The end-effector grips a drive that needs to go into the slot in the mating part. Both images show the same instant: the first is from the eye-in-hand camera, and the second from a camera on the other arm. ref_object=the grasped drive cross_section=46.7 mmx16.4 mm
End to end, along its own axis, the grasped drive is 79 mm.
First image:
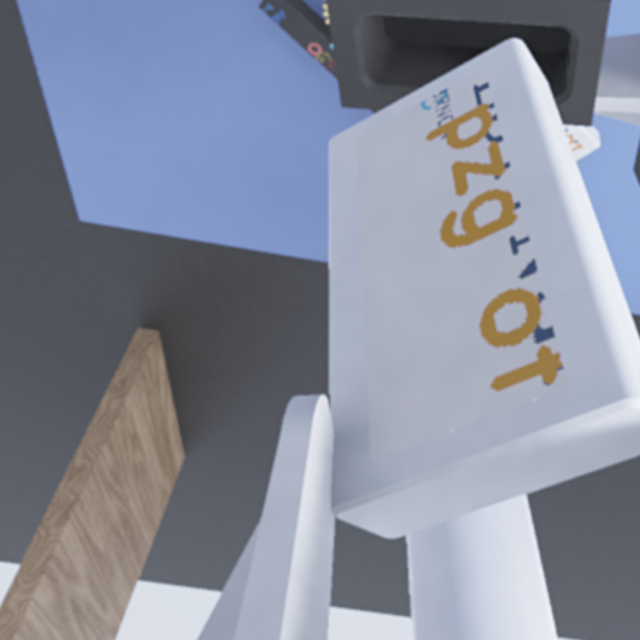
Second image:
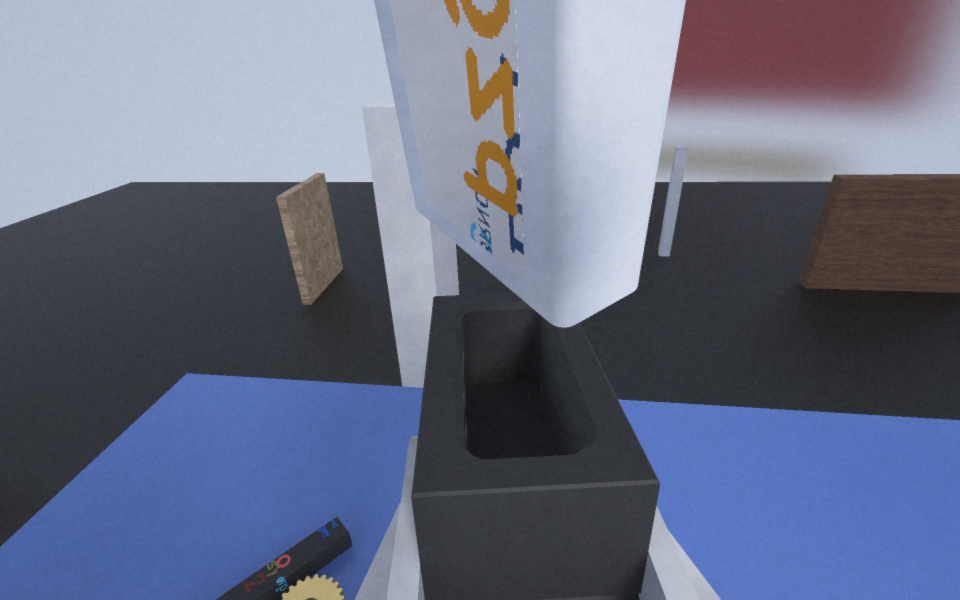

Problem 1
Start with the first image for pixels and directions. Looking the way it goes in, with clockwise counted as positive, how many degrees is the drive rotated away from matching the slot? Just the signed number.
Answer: -29.6

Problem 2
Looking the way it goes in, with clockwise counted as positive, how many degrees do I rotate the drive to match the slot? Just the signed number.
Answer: +29.6

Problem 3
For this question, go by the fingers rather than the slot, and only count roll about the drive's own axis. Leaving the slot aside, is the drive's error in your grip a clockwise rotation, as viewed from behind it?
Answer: No

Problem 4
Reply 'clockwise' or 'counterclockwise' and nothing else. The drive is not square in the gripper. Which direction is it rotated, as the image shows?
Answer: counterclockwise

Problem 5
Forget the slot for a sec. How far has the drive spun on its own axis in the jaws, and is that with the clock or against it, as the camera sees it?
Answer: 29.9 degrees against the clock

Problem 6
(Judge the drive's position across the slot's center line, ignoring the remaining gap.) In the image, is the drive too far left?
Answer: Yes

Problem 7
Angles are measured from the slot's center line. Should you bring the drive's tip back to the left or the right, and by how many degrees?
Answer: The right, 15.8°

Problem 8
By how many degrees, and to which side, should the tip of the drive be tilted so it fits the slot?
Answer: 15.8° to the right

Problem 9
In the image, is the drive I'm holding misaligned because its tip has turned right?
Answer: No
